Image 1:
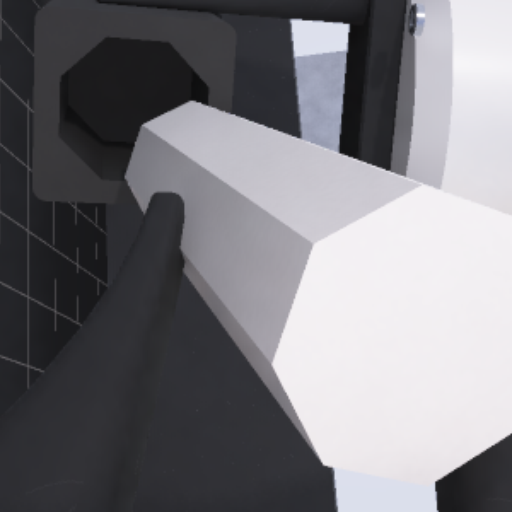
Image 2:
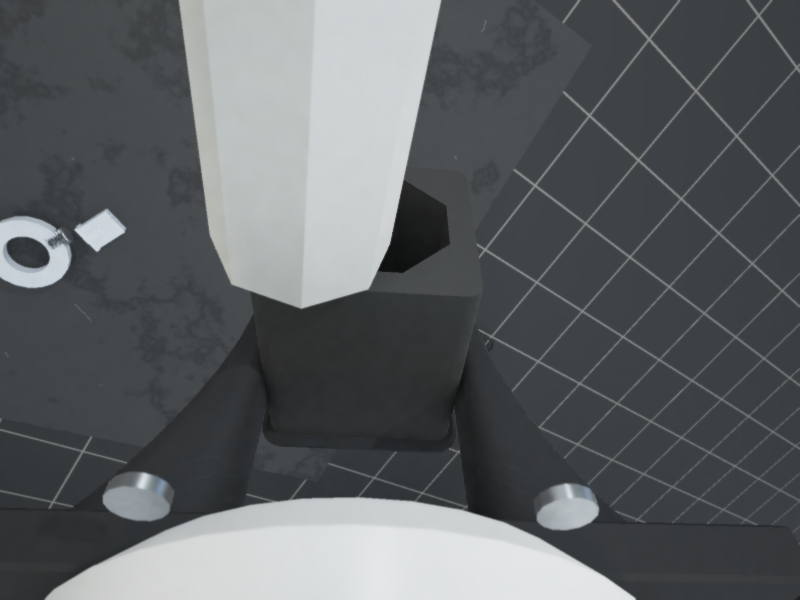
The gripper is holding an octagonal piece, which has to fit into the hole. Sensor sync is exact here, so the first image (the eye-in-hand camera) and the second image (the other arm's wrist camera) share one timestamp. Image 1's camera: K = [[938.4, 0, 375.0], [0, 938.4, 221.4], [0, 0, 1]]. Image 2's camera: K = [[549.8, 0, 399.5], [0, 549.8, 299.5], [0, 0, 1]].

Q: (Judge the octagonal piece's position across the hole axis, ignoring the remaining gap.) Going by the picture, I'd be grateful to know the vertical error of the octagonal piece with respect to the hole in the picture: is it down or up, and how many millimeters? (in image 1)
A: Down, 9 mm
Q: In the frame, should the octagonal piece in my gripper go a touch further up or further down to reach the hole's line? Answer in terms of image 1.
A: up
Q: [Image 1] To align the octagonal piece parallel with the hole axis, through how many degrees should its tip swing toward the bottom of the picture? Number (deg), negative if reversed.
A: -4.6
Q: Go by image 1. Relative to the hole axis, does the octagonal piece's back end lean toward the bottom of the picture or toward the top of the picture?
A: up
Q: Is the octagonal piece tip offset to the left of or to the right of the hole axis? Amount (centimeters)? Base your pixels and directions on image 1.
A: 0.8 cm right
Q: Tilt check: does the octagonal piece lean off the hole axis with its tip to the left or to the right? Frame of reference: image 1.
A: left
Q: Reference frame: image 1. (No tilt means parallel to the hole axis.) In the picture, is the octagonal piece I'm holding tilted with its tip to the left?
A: Yes
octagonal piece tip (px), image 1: (196, 171)
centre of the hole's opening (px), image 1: (135, 111)
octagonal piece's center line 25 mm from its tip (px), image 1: (232, 197)
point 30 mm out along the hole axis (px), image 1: (140, 151)
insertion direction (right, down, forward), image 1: [-0.26, -0.27, 0.93]
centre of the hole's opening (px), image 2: (370, 219)
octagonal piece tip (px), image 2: (302, 239)
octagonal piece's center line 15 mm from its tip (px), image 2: (307, 131)
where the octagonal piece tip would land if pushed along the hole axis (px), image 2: (303, 259)
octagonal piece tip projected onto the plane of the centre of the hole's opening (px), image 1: (195, 166)
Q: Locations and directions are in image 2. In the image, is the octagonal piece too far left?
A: Yes
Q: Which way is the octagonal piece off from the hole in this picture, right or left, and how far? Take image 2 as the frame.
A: Left, 9 mm
